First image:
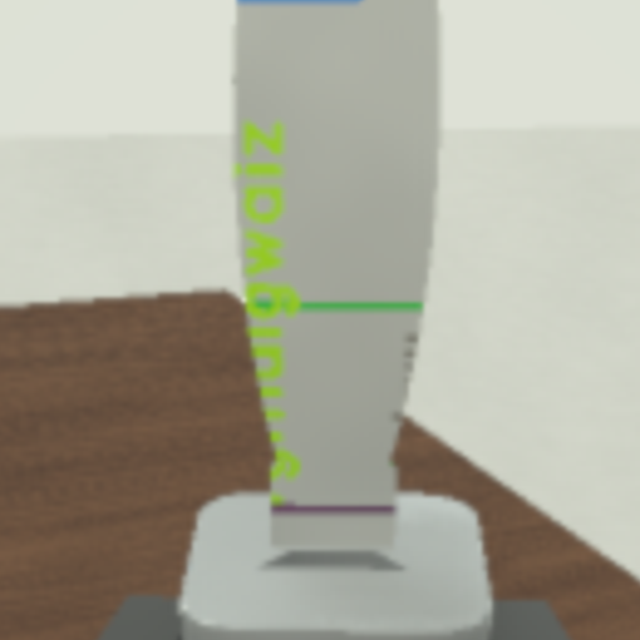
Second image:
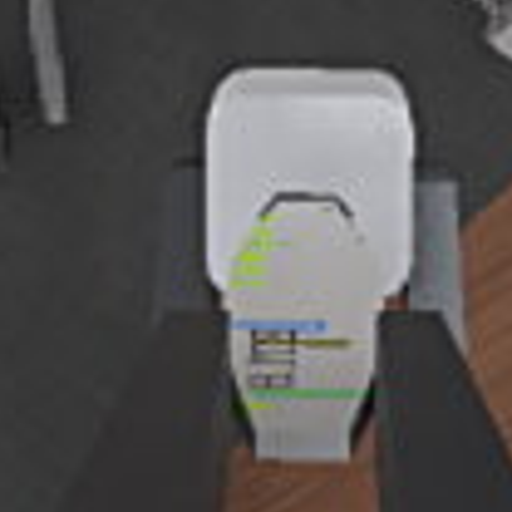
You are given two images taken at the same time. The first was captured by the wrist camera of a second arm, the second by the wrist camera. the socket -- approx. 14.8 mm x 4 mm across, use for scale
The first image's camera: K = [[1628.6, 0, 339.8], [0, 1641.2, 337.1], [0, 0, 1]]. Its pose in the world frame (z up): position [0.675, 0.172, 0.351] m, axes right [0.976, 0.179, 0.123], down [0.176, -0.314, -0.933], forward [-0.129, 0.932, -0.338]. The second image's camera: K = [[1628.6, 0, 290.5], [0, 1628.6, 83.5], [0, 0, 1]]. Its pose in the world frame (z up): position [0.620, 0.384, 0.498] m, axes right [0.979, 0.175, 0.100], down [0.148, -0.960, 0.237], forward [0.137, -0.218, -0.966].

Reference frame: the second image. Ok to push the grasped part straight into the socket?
Yes. It's lined up and straight, so push it straight in.
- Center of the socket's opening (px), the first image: (332, 559)
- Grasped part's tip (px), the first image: (332, 542)
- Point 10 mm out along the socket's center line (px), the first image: (333, 466)
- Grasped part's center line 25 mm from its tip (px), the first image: (335, 299)
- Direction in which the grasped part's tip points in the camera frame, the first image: [-0.01, 0.95, 0.31]
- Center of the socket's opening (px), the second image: (306, 206)
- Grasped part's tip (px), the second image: (306, 210)
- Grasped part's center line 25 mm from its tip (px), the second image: (305, 266)
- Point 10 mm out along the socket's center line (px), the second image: (305, 227)
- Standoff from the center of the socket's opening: 1.9 mm
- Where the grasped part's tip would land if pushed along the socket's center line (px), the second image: (306, 206)
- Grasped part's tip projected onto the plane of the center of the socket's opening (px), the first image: (332, 559)
